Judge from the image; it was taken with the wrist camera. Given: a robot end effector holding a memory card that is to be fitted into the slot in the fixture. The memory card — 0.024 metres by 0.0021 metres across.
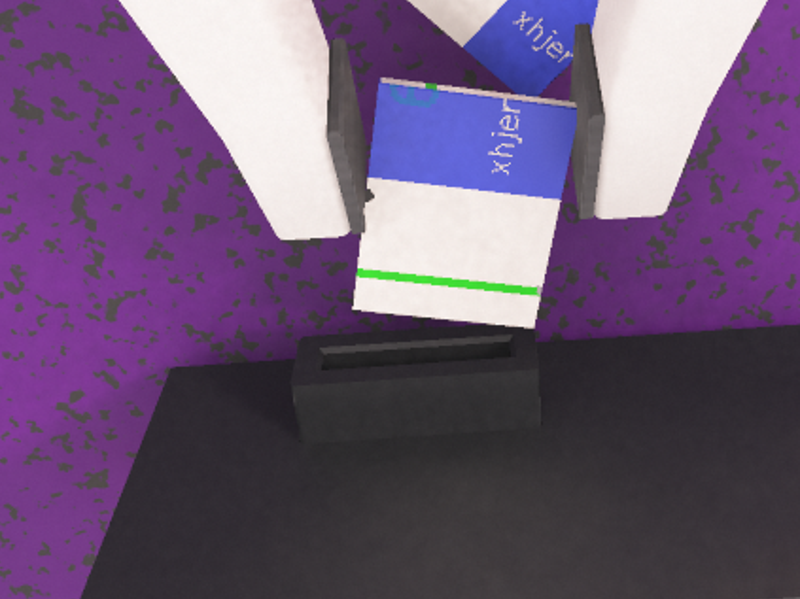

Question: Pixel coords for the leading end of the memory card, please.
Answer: (444, 315)

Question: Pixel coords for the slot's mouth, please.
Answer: (416, 352)

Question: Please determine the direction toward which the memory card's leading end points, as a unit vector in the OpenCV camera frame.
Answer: [-0.15, 0.89, 0.42]

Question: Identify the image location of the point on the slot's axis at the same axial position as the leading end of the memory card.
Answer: (411, 311)

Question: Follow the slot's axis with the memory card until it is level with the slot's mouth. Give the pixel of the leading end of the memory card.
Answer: (447, 357)

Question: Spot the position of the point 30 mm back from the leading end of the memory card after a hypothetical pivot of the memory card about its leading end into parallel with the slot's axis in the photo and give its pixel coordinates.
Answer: (426, 106)

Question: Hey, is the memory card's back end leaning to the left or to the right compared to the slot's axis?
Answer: Right

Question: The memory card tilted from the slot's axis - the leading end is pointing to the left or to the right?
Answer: Left

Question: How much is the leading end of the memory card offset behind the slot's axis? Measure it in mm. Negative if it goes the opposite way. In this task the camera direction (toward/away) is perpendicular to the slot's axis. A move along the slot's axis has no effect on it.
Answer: -1.8

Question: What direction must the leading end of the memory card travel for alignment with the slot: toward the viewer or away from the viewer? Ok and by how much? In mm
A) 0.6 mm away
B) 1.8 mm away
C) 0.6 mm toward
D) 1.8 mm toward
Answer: B
